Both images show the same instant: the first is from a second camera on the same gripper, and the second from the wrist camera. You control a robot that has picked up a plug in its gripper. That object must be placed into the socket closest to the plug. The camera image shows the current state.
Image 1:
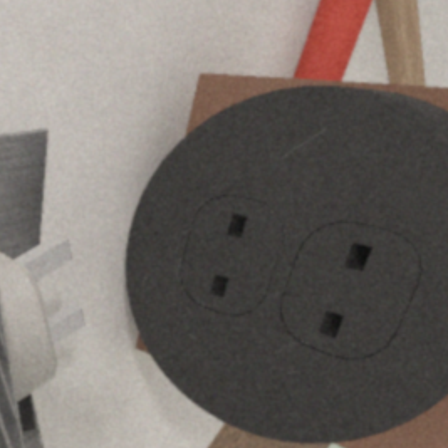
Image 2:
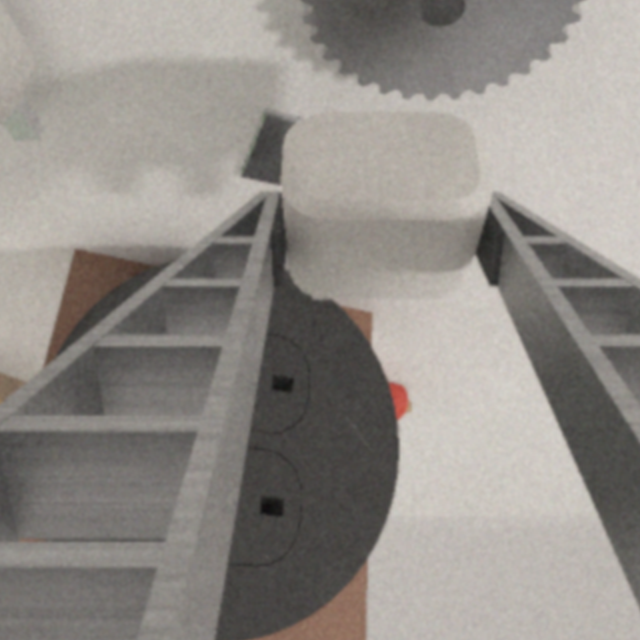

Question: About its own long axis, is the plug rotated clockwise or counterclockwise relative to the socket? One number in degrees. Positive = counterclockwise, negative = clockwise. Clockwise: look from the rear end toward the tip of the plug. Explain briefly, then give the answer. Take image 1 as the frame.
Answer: Across its tip, its midline runs from (64, 235) to (81, 322)
Matched to the socket, that would run from (64, 235) to (80, 321)
So it's rolled about 1° counterclockwise
Answer: 1
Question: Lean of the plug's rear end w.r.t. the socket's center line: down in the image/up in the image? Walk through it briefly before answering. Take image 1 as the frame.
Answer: Tip at (73, 281)
20 mm back along its center line: (12, 317)
If it were straight, that would be at (18, 293)
The difference has a component of 22.6 px down in the image
At about 3.94 px/mm, that's 22.6 / 3.94 = 5.7 mm
Its rear end leans asin(5.7 / 20) = 17° that way, so its tip points up in the image
Answer: down
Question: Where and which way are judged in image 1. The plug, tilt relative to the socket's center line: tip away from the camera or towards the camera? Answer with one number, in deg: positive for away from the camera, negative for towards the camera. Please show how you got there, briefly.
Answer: If it were straight, the plug would be seen about 43° from end-on
It's seen about 63° from end-on
Its rear end leans 63 - 43 = 20° away from the camera, so its tip points towards the camera
Answer: -20
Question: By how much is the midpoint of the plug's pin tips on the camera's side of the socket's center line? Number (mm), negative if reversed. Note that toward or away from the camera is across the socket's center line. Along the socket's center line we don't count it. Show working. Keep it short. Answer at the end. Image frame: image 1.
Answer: Image 1: tip at (73, 281), socket at (227, 256)
Image 2: tip at (374, 292), socket at (251, 378)
Let g be the gap along the axis, d the offset away from image 1's camera, and s the offset downward in image 1
s ≈ -3.5 mm
In image 1 it looks 37.3 mm out along the axis: 0.48 g + 0.88 d + 0.01 s = 37.3
In image 2 it looks 3.3 mm across the axis (down is positive): -0.95 d - 0.32 s = 3.3
Solving: g = 82.0 mm, d = -2.3 mm
Answer: 2.3
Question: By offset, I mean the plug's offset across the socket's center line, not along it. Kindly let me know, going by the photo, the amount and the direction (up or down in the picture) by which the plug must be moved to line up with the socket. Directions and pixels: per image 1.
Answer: Down, 3.5 mm
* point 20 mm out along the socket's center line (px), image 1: (196, 264)
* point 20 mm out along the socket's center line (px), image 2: (270, 361)
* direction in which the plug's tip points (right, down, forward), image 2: [0.00, 0.62, 0.79]
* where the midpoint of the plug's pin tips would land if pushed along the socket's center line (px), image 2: (262, 381)
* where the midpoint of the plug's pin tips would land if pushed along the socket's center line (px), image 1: (232, 245)
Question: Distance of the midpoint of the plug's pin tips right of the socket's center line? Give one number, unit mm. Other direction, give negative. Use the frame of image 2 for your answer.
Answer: 4.1
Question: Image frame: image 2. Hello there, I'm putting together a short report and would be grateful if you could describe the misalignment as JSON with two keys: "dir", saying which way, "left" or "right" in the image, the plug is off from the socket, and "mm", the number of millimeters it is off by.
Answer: {"dir": "right", "mm": 4.1}
